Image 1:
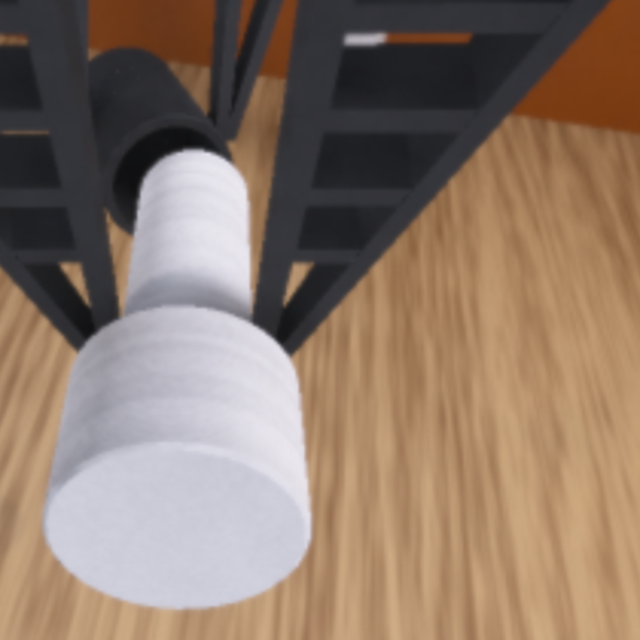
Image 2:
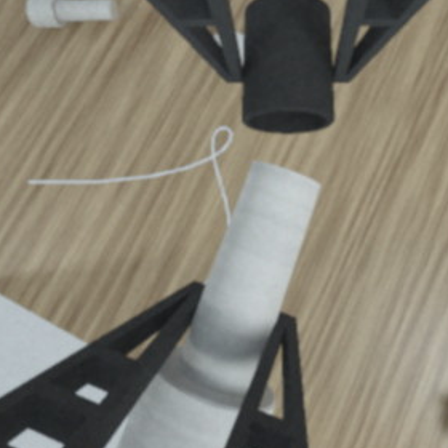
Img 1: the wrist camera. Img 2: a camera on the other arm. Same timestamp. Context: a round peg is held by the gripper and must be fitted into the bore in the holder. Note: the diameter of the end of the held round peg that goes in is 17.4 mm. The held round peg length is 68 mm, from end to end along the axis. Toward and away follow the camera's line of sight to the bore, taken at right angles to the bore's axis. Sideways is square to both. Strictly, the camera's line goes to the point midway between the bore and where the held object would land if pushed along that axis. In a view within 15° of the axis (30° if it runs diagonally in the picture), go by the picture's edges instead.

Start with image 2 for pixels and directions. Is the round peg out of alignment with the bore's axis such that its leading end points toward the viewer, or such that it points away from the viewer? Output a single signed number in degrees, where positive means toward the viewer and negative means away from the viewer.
+2
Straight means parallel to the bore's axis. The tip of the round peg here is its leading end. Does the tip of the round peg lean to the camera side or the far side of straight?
It leans to the camera side, by 2°.
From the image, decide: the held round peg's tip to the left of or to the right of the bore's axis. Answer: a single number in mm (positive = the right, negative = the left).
-0.5
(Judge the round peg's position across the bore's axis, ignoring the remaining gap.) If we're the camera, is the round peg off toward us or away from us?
toward us
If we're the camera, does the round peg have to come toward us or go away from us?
away from us
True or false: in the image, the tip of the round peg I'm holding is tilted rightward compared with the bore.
True
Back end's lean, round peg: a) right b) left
b
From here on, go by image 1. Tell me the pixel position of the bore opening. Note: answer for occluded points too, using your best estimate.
(169, 182)
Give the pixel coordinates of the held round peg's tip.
(193, 201)
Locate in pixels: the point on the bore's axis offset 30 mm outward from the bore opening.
(227, 276)
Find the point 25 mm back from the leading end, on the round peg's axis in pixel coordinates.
(188, 293)
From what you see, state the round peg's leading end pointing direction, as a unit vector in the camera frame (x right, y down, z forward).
[0.04, -0.71, 0.70]
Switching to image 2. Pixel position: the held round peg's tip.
(286, 173)
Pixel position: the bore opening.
(288, 122)
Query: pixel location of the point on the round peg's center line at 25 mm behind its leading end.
(249, 277)
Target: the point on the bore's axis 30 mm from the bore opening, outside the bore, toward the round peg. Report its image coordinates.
(288, 243)
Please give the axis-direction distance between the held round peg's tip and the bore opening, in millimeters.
13.9 mm
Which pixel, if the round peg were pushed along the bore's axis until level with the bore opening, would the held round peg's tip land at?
(286, 118)
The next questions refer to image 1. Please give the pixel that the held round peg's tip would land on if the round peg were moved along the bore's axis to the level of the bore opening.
(168, 161)
